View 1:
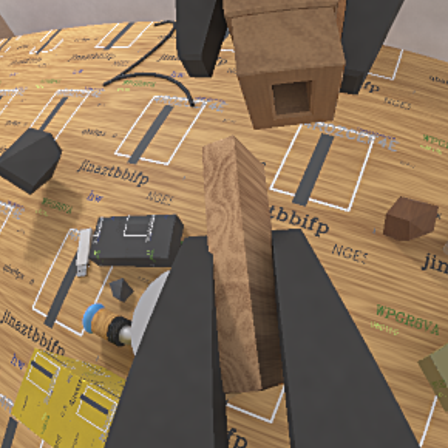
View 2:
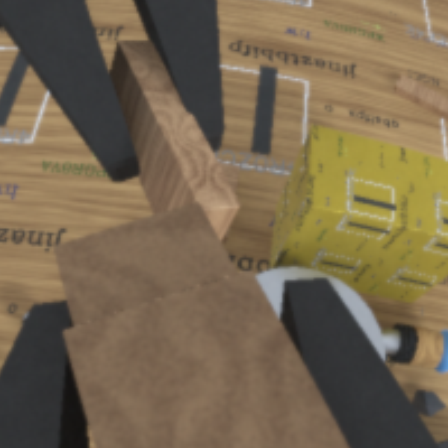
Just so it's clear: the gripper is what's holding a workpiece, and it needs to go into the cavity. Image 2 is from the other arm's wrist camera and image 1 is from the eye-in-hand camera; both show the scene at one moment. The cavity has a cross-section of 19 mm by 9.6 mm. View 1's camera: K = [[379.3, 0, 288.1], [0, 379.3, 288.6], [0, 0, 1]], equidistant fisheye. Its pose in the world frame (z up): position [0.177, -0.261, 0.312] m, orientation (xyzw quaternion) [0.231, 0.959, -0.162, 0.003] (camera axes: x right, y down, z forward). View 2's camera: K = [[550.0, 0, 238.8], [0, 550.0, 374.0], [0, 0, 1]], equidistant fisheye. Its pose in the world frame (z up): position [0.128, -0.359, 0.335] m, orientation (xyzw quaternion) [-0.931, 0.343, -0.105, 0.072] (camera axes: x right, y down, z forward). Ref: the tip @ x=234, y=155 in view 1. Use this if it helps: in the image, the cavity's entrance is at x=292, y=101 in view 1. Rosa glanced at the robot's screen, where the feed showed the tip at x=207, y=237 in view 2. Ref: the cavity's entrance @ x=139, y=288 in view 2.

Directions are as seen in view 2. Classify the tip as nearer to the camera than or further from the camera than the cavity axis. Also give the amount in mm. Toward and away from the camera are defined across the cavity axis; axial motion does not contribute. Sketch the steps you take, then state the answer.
View 2: tip at x=207, y=237, cavity at x=139, y=288
View 1: tip at x=234, y=155, cavity at x=292, y=101
Let g be the gap along the axis, d the offset away from view 2's camera, and s the offset to the right in view 2
s ≈ 15.7 mm
In view 2 it looks 4.9 mm out along the axis: 0.76 g - 0.64 d + 0.07 s = 4.9
In view 1 it looks 11.8 mm out along the axis: 0.9 g + 0.43 d - 0.11 s = 11.8
Solving: g = 11.4 mm, d = 7.6 mm
So: 7.6 mm further
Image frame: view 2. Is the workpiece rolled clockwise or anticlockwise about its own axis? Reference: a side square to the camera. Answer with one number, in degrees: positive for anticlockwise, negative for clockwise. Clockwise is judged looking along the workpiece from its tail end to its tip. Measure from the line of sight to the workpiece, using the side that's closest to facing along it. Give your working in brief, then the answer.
Across its tip, its midline runs from x=187, y=239 to x=226, y=234
Square to the camera, that would run from x=187, y=246 to x=227, y=227
So it's rolled about 32° anticlockwise
So: 32
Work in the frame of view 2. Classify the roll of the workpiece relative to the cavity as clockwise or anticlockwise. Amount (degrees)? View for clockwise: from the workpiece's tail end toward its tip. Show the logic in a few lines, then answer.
Across its tip, its midline runs from x=187, y=239 to x=226, y=234
Matched to the cavity, that would run from x=186, y=243 to x=227, y=231
So it's rolled about 17° anticlockwise
So: 17° anticlockwise
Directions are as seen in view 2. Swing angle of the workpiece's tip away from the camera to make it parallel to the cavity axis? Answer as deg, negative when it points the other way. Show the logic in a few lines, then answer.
Tip at x=207, y=237
50 mm back along its center line: x=135, y=88
If it were straight, that would be at x=142, y=117
The difference has a component of 31.4 px nearer to the camera
At about 3.15 px/mm, that's 31.4 / 3.15 = 10.0 mm
Its tail end leans asin(10.0 / 50) = 12° that way, so its tip points further from the camera
So: -12
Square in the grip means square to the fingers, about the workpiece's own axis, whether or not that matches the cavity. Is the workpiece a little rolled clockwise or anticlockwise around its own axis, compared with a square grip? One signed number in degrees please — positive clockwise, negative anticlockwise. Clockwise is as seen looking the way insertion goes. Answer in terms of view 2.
-23
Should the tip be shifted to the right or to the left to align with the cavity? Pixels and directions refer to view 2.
left
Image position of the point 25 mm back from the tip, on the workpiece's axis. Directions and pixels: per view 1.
x=243, y=244
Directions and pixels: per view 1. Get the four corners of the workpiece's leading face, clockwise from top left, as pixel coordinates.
x=201, y=145, x=233, y=133, x=263, y=164, x=235, y=173
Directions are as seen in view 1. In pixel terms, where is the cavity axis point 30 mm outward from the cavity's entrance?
x=308, y=212
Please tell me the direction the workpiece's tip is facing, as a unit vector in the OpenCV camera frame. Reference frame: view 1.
[-0.13, -0.98, 0.17]
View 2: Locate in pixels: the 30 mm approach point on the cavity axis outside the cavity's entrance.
x=102, y=190
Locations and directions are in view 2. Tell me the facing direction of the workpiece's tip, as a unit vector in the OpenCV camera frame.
[0.39, 0.88, -0.28]
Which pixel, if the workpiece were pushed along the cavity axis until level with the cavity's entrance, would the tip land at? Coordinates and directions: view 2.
x=227, y=276
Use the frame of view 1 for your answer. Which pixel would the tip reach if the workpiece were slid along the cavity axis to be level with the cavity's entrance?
x=230, y=116
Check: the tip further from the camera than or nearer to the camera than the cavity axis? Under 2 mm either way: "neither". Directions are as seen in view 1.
further
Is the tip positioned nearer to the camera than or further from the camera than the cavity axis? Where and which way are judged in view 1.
further
